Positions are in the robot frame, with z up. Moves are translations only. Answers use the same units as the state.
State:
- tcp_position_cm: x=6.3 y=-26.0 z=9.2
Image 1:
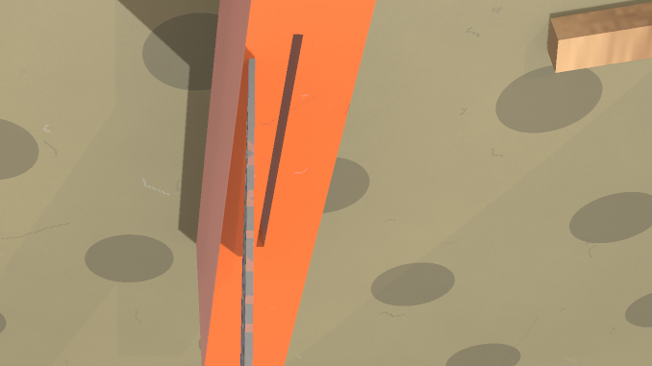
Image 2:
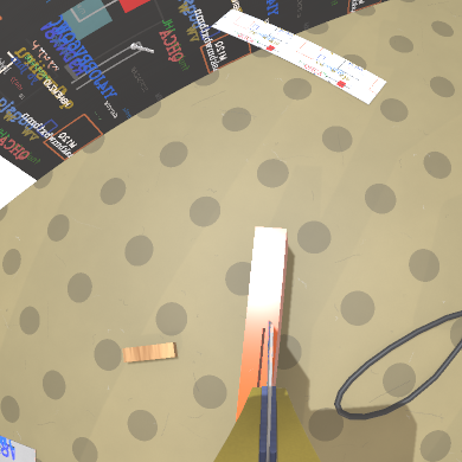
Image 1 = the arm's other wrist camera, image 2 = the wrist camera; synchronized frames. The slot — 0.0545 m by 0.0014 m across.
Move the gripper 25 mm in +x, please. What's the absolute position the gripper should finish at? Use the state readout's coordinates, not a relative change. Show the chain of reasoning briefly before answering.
Now at x=6.3 y=-26.0 z=9.2
Move by x=2.5 y=0.0 z=0.0
x: 6.3 + 2.5 = 8.8
y: -26.0 + 0.0 = -26.0
z: 9.2 + 0.0 = 9.2
Answer: x=8.8 y=-26.0 z=9.2
